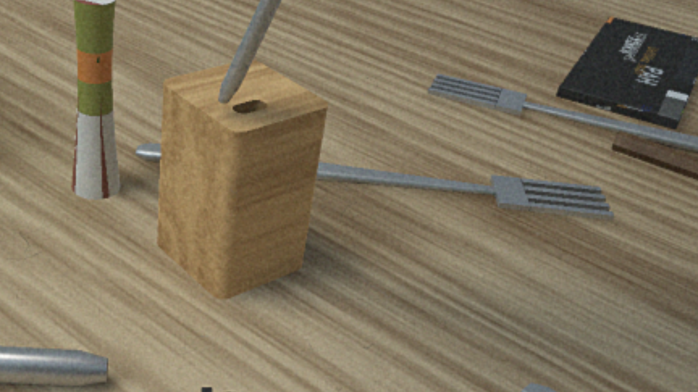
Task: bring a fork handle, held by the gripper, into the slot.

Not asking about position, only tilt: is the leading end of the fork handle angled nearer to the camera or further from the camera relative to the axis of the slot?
Nearer
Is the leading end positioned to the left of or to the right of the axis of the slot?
Left
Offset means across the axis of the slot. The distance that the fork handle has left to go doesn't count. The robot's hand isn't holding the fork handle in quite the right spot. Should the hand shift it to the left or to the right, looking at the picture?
It should shift it to the right.
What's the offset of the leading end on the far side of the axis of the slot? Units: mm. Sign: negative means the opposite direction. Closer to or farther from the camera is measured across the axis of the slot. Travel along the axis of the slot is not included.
-5
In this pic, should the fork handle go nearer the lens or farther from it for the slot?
Farther
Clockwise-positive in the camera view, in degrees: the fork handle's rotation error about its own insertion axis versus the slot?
-36°
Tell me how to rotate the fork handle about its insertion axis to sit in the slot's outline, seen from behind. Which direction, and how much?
Clockwise, 36 degrees
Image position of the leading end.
(224,100)
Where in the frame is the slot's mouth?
(250,106)
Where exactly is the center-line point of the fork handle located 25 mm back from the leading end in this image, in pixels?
(266,10)
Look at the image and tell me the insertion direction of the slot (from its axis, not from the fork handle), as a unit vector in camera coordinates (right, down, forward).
[-0.06, 0.81, 0.58]
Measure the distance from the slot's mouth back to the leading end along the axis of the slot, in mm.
4 mm
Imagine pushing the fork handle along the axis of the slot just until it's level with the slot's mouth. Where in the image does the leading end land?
(222,113)
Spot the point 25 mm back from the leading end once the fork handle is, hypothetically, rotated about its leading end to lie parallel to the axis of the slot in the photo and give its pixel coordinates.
(232,4)
